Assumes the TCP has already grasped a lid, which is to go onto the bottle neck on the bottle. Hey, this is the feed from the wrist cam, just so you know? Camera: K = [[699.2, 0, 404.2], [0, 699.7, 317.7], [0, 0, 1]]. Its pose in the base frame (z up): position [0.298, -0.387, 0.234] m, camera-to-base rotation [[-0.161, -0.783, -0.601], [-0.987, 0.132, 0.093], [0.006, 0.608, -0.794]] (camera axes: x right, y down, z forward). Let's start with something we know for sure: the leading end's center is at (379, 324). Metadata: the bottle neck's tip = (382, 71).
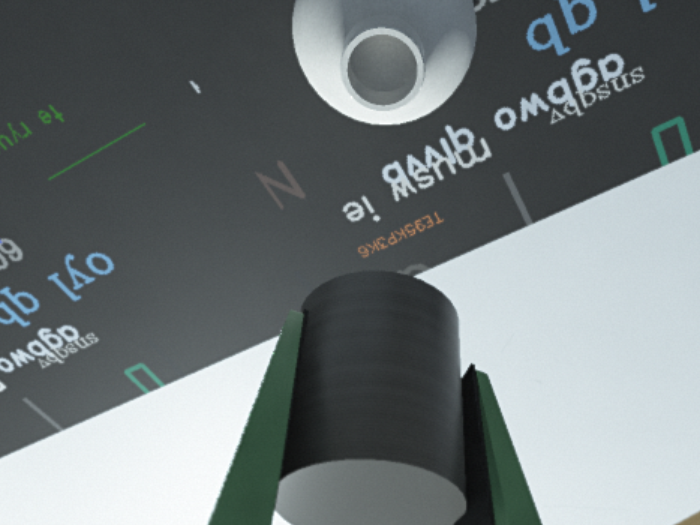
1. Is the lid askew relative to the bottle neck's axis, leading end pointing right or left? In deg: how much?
Right, 1 degree
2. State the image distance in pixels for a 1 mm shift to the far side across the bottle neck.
4.1
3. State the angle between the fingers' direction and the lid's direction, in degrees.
13 degrees
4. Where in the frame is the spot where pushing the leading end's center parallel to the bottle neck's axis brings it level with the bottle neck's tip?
(386, 119)
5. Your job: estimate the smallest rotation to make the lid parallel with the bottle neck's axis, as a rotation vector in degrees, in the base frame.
[4, 12, 0]
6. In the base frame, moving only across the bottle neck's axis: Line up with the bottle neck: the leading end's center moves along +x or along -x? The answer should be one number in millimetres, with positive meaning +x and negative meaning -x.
12
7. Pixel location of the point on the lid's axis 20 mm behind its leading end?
(373, 434)
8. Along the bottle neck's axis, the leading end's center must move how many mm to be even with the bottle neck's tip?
85 mm
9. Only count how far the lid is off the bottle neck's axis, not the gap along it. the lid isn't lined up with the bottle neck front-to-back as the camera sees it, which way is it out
back, away from the camera
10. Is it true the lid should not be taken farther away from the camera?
Yes
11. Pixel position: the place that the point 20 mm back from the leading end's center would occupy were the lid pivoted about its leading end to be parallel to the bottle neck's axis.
(376, 415)
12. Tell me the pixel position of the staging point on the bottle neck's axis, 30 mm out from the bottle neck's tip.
(379, 117)
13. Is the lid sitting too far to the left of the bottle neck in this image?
No
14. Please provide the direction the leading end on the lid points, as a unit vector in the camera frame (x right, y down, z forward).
[0.02, -0.77, 0.64]
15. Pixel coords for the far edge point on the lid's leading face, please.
(377, 370)
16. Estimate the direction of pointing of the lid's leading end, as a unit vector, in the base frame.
[0.21, -0.06, -0.98]
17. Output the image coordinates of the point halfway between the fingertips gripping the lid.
(380, 359)
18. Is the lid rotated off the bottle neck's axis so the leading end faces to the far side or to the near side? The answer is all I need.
Near side
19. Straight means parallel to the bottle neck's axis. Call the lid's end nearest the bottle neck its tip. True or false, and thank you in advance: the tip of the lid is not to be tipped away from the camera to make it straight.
False
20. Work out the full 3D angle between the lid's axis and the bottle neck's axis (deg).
13 degrees
